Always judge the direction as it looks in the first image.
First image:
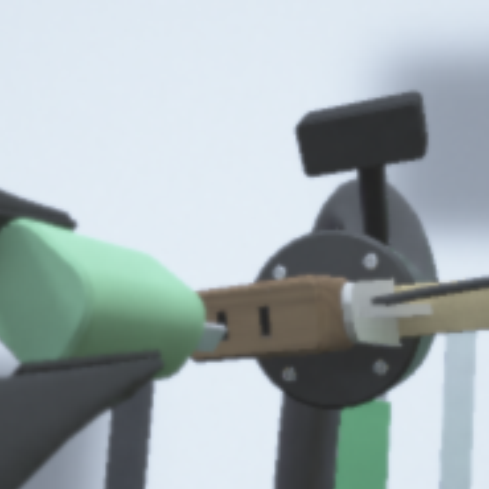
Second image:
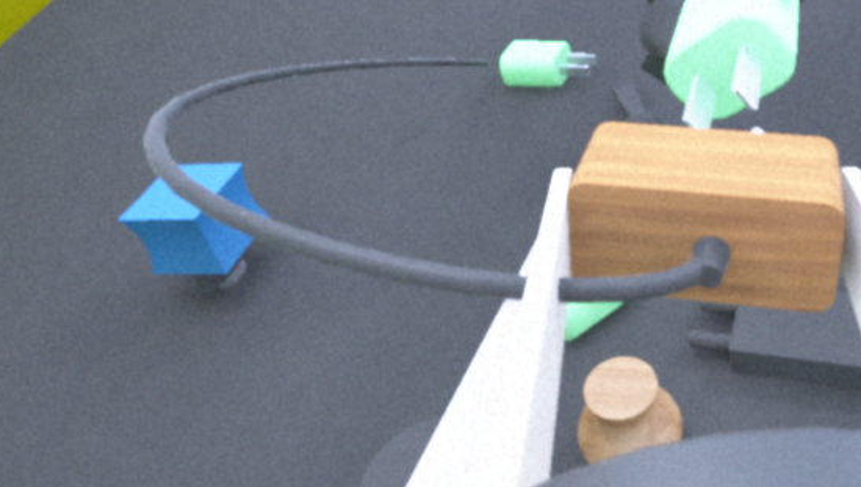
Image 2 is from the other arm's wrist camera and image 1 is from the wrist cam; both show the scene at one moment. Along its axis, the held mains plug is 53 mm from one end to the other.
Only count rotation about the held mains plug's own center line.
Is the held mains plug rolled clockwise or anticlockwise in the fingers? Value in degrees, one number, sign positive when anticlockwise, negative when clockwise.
18

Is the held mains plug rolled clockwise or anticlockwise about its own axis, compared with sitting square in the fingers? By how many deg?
Anticlockwise, 18°
